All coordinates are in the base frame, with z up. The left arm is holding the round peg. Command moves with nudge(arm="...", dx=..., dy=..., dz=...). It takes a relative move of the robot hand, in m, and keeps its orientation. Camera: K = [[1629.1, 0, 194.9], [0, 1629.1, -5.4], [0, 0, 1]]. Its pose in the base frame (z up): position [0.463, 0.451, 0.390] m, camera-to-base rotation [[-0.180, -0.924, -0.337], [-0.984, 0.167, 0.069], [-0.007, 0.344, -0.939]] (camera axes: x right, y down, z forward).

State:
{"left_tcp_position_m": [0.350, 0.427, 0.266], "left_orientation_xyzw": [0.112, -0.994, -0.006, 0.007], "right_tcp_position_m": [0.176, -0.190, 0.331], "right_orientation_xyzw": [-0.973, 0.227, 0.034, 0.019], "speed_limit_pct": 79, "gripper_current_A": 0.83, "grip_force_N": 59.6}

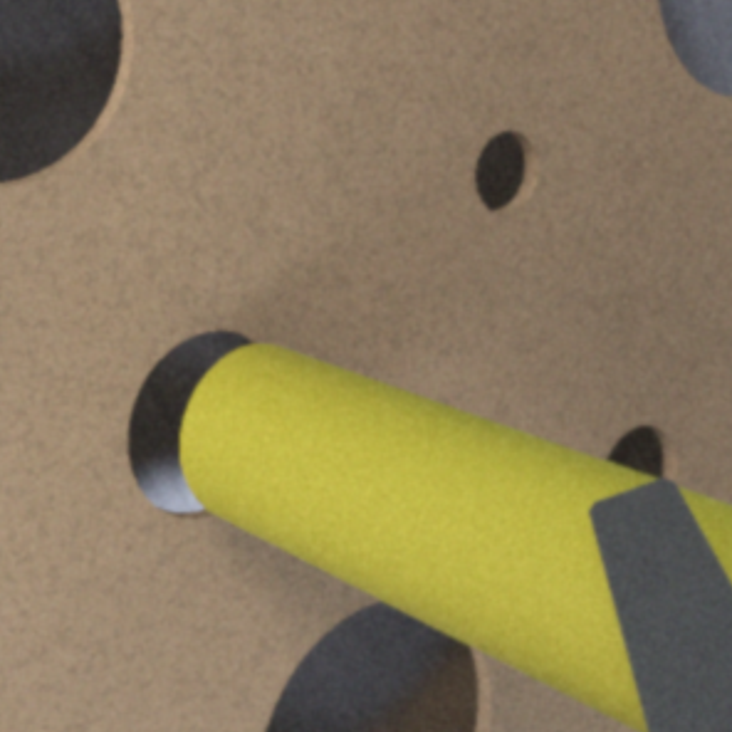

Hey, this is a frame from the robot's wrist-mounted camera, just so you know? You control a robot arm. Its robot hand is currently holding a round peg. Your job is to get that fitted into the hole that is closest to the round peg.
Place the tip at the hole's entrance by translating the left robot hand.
nudge(arm="left", dx=-0.001, dy=0.004, dz=-0.003)

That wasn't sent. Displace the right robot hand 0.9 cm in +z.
nudge(arm="right", dx=0.000, dy=0.000, dz=0.009)
